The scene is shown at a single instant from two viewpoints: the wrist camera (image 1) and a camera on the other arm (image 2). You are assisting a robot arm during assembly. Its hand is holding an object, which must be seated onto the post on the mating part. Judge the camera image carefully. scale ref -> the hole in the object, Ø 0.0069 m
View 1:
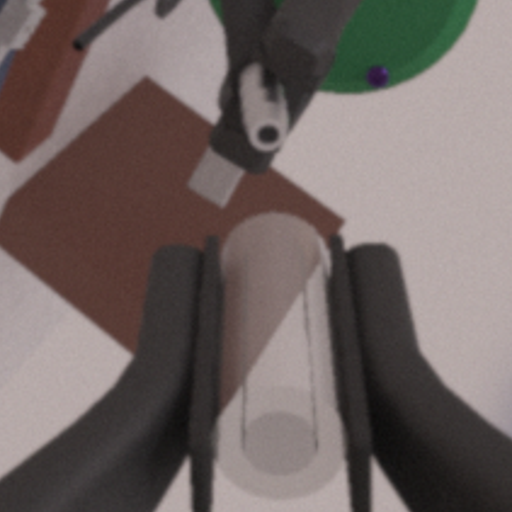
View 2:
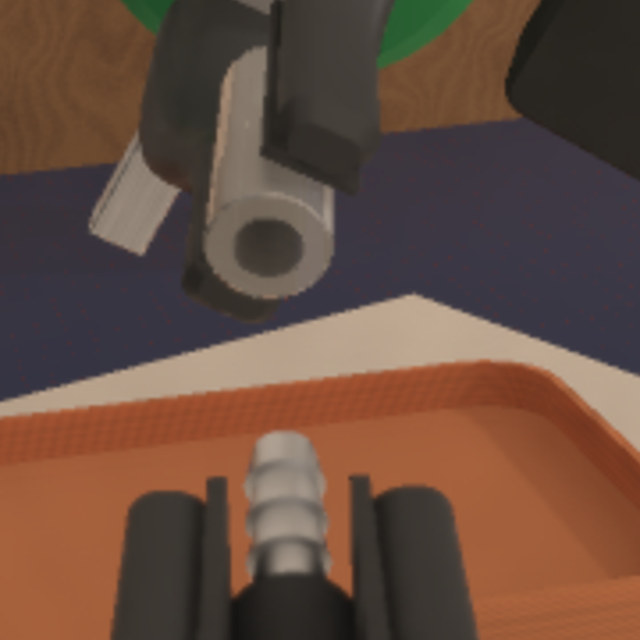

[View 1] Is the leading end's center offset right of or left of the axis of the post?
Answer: Left
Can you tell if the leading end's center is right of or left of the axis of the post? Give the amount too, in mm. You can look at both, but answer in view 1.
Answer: Left, 1.4 mm
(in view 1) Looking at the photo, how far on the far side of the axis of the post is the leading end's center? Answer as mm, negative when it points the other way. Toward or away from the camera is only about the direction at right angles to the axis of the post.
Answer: -0.5
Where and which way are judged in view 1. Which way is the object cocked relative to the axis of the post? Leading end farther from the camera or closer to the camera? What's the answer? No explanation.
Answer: Farther
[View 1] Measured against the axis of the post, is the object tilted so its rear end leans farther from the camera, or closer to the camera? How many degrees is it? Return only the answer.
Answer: Closer, 7 degrees
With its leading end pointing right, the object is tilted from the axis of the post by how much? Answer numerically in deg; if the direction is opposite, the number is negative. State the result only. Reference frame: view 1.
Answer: +4
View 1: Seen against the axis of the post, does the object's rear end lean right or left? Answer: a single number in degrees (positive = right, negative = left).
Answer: -4
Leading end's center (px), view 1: (274, 258)
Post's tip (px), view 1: (268, 134)
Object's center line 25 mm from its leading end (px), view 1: (278, 410)
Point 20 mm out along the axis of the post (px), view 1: (282, 227)
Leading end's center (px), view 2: (268, 247)
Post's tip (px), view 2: (283, 452)
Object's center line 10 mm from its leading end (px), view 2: (271, 189)
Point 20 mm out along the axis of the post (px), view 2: (274, 280)
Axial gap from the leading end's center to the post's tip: 26.0 mm
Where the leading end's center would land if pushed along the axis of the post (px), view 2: (278, 465)
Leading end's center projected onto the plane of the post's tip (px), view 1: (257, 133)
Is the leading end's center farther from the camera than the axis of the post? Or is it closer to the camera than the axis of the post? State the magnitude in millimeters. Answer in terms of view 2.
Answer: Farther, 1.4 mm
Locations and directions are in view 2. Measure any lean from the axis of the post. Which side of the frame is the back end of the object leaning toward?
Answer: Right
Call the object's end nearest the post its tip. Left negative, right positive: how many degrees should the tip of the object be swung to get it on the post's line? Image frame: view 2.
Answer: 4°
